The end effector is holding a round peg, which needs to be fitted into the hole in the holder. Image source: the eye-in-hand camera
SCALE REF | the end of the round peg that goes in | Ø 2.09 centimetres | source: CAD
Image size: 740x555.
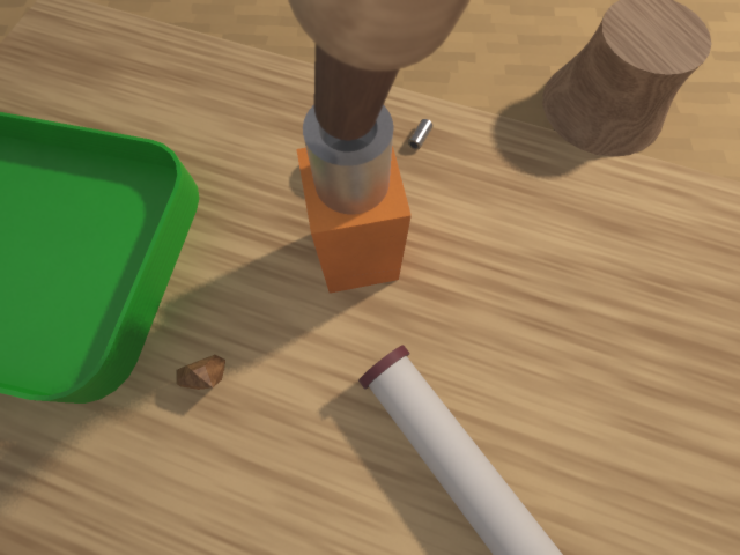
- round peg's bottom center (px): (346, 107)
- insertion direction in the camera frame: [0.00, 0.33, 0.94]
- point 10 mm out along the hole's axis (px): (346, 107)
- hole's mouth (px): (348, 127)

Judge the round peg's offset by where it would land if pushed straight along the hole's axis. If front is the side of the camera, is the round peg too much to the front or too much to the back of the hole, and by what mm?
Too much to the front, 3.8 mm.

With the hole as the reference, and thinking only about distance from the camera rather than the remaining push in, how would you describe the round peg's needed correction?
Further from the camera

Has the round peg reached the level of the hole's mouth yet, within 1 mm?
no
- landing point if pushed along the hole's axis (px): (348, 136)

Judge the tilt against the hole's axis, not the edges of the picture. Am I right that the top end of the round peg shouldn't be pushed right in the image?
Yes

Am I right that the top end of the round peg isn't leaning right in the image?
No
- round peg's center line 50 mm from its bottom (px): (366, 18)
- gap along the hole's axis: 14.0 mm

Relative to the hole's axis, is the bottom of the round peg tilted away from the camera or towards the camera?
away
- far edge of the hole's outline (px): (346, 103)
